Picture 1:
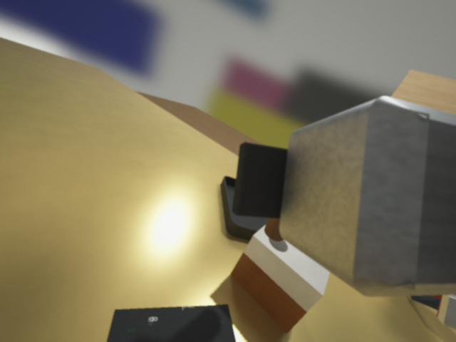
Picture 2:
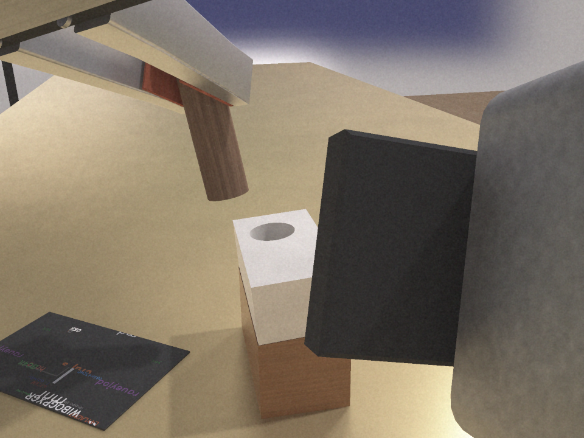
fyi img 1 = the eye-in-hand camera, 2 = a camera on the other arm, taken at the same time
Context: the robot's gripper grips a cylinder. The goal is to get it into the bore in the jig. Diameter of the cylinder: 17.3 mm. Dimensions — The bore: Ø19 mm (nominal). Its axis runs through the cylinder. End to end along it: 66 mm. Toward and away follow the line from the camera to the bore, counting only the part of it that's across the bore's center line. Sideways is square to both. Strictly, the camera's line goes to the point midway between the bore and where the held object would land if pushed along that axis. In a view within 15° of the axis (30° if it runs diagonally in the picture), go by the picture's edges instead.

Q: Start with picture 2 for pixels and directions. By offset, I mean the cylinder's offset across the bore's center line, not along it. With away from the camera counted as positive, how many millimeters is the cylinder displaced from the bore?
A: 4.6 mm
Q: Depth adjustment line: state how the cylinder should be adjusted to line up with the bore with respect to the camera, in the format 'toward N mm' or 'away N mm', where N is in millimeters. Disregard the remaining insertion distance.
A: toward 4.6 mm
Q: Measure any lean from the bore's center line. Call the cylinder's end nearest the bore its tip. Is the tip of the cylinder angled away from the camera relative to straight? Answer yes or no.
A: no
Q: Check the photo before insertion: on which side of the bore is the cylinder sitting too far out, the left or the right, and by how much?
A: The left, 16.0 mm
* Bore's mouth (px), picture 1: [278, 243]
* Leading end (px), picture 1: [274, 232]
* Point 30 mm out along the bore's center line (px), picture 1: [294, 218]
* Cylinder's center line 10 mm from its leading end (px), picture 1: [278, 223]
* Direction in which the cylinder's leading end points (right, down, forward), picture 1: [-0.21, 0.87, 0.45]
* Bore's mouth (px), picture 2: [272, 231]
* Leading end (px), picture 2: [228, 194]
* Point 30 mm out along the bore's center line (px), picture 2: [264, 162]
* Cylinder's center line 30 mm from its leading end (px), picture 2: [210, 122]
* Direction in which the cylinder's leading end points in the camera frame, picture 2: [0.20, 0.93, 0.29]
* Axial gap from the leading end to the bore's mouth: 16.9 mm
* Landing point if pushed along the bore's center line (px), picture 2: [233, 232]
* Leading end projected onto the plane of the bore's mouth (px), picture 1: [265, 246]
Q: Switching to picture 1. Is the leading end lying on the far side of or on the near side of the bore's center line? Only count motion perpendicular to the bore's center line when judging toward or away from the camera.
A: Near side
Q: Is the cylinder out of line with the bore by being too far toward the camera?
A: Yes
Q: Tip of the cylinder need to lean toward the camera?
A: Yes
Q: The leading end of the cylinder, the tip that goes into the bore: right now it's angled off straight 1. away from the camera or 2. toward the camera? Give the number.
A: 1
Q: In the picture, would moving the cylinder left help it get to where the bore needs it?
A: No
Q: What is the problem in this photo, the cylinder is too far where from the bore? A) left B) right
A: A
